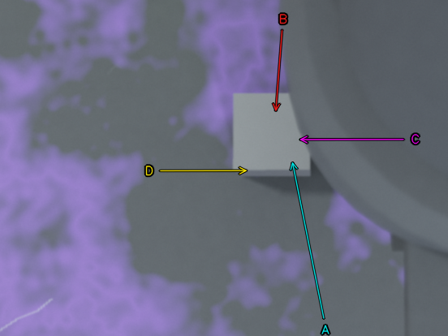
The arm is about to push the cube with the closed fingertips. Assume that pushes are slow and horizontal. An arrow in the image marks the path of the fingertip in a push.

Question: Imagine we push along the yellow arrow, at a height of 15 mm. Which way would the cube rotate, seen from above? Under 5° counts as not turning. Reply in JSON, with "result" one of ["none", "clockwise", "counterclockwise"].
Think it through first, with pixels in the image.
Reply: The push goes from (160, 170) to (246, 170).
In the image, it goes mostly right.
The center of mass is at (273, 136).
The push's line passes below the center of mass.
Pushing right, below the center of mass, turns it counterclockwise.
Answer: {"result": "counterclockwise"}
